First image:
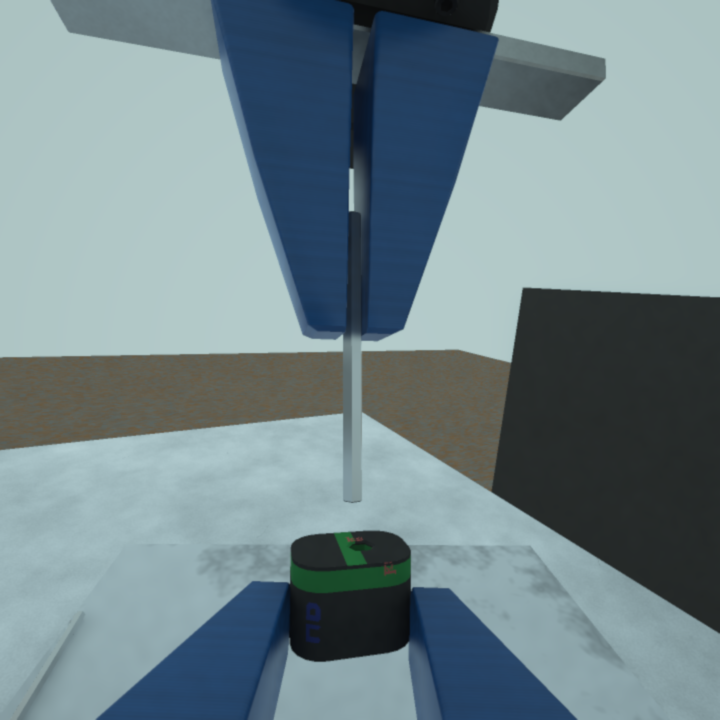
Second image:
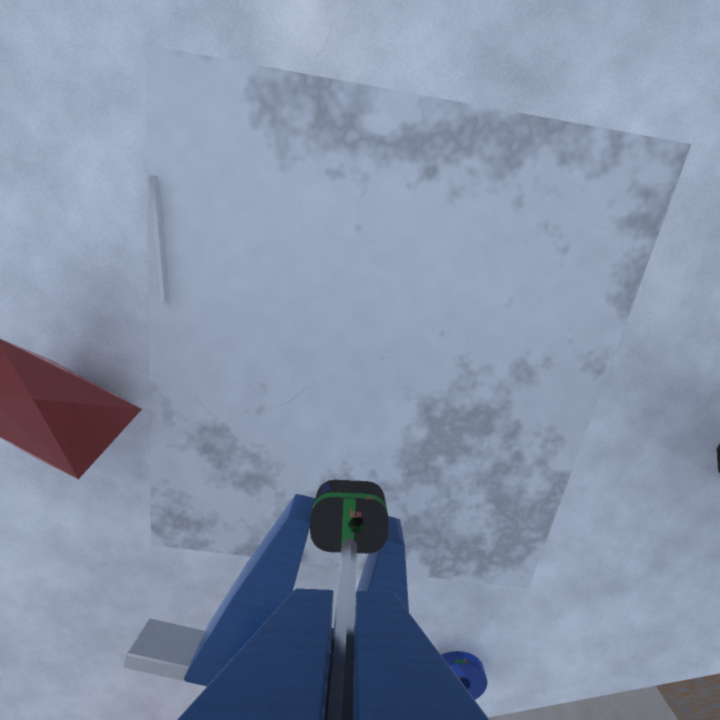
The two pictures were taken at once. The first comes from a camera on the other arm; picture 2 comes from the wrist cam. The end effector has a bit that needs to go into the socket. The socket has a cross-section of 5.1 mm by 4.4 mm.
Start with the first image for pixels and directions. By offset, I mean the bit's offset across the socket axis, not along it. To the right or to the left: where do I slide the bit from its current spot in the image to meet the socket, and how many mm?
To the right, 1.7 mm

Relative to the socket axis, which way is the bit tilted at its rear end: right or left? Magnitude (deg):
left, 1°

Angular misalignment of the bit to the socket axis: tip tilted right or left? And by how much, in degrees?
right, 1°

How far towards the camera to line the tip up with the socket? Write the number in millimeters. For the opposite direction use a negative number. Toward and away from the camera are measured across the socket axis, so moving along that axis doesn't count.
-1.6

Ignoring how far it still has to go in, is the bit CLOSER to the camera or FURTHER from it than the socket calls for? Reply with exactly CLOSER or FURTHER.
CLOSER

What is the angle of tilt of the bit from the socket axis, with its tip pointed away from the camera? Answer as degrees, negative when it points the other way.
0

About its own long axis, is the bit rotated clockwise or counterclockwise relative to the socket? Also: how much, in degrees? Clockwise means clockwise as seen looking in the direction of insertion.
counterclockwise, 16°
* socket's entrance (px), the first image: (360, 545)
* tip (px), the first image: (352, 500)
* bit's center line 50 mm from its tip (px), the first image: (352, 258)
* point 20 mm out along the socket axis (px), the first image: (361, 446)
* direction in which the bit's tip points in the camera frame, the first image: [0.00, 1.00, -0.07]
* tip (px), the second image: (349, 544)
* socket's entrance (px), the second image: (356, 525)
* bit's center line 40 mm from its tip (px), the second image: (341, 660)
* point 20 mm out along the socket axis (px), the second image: (356, 562)
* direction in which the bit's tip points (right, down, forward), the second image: [0.01, -0.04, 1.00]
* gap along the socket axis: 9.4 mm
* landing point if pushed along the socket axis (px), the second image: (349, 529)
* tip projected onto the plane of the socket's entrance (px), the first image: (352, 548)

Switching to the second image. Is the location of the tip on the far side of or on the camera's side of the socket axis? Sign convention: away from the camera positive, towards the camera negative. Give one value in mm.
1.1

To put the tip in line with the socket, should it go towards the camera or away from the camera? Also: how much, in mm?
towards, 1.1 mm
